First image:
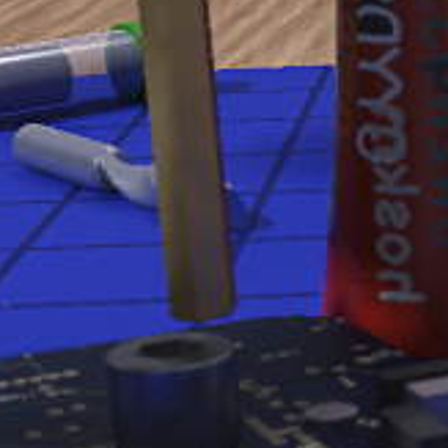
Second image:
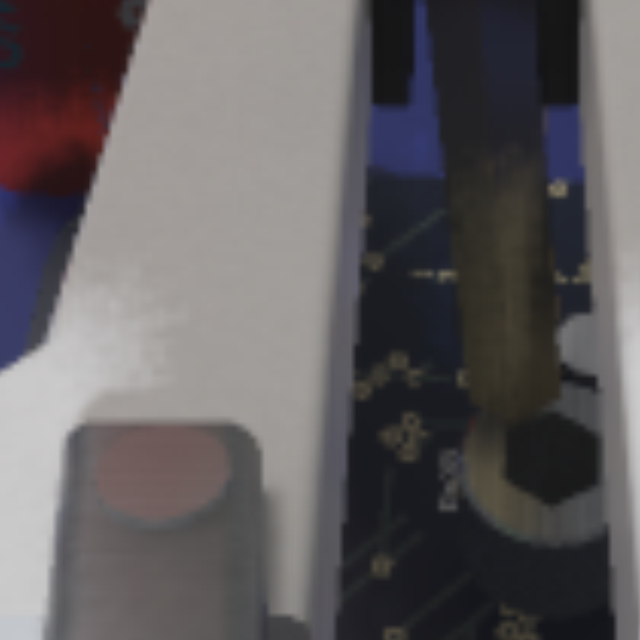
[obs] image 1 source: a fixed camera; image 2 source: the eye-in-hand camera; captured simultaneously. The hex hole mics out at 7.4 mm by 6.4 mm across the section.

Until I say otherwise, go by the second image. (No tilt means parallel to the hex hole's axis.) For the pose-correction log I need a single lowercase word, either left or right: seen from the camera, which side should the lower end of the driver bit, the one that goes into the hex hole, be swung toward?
left
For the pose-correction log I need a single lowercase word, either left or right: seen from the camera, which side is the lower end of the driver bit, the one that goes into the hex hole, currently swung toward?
right
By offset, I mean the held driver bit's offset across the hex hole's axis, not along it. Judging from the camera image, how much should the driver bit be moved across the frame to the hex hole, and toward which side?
2.7 mm toward the right
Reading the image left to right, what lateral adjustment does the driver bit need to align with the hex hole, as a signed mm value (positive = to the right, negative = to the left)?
+2.7 mm
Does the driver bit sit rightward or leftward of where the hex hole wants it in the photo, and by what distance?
Leftward, 2.7 mm
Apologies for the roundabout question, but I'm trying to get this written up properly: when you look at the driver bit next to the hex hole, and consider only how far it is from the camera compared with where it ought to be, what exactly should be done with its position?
Move it closer to the camera
